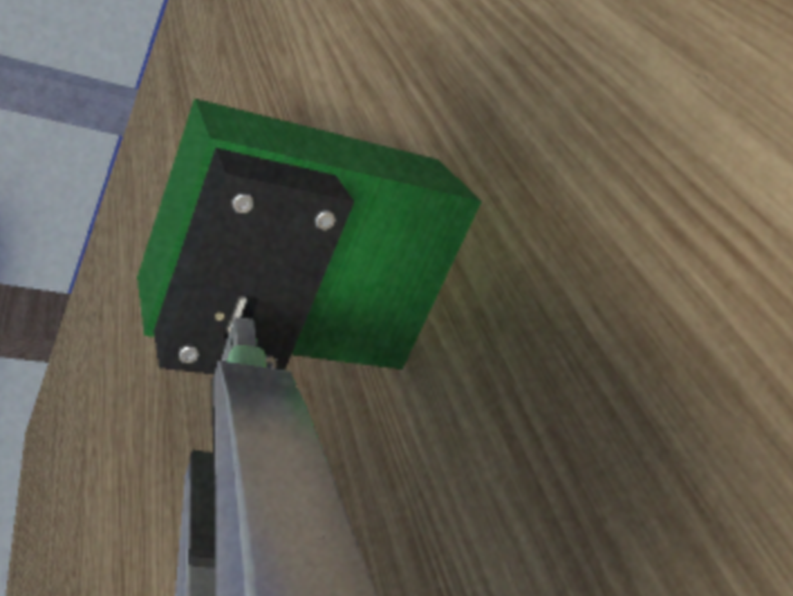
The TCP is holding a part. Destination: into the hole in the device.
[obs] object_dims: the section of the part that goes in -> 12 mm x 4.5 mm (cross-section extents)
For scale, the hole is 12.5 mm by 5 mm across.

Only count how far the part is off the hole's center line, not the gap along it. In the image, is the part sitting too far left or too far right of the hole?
Left

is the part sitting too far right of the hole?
no

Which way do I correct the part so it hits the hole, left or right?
right

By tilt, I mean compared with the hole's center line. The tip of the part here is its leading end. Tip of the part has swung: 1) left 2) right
2

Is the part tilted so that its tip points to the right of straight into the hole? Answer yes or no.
yes
